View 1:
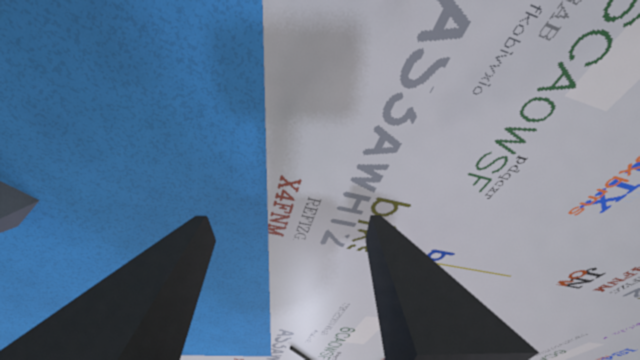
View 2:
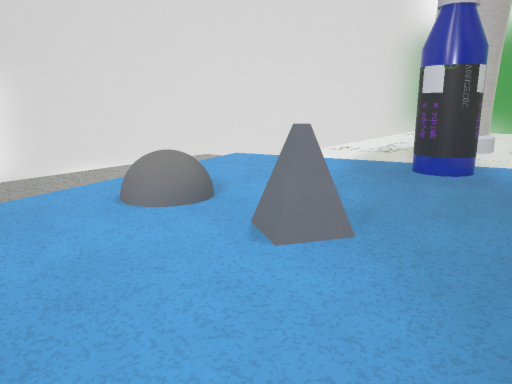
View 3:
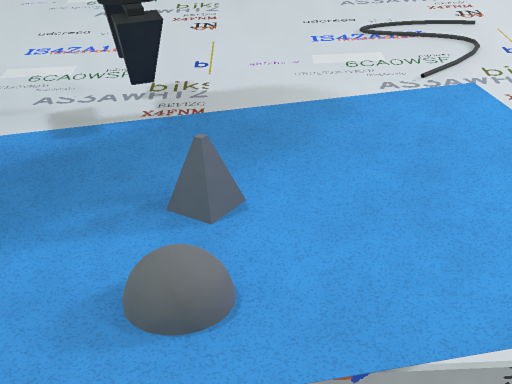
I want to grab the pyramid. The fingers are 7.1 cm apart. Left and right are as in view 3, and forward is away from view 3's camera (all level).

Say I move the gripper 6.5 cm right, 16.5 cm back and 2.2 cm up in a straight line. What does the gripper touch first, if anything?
Nothing
